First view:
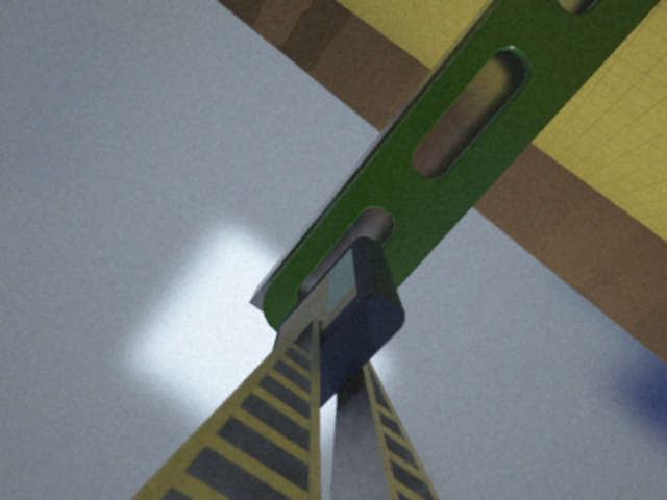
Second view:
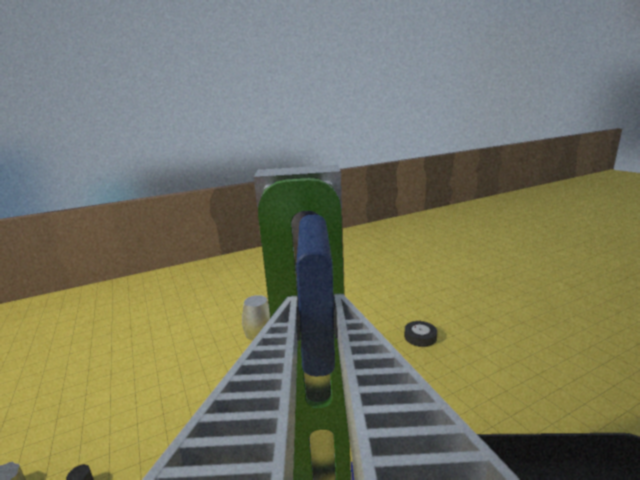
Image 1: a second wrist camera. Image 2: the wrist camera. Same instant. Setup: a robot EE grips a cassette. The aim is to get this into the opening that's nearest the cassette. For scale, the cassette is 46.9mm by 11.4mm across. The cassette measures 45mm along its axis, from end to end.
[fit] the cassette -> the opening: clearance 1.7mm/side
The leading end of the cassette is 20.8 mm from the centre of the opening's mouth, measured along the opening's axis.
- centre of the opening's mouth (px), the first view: [344, 263]
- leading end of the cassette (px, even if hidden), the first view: [329, 292]
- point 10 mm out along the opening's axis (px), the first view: [344, 272]
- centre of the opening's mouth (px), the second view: [309, 260]
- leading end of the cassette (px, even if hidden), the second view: [314, 265]
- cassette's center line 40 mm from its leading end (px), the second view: [316, 311]
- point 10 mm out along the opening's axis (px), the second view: [309, 268]
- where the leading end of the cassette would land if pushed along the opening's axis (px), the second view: [312, 248]
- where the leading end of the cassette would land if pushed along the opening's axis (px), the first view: [330, 271]
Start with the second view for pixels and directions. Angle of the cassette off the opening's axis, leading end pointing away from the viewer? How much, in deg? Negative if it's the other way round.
1
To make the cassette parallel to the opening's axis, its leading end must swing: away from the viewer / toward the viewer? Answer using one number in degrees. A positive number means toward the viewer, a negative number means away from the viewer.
1
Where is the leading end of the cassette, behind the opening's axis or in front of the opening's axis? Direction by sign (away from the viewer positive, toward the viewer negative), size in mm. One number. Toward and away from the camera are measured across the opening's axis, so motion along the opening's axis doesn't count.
-6.0
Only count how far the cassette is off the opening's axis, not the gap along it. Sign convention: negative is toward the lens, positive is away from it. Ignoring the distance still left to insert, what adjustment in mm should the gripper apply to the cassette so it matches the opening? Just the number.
6.0
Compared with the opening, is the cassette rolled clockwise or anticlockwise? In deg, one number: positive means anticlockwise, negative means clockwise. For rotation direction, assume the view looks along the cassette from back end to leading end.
-1
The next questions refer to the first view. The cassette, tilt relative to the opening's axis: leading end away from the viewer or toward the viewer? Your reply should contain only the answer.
toward
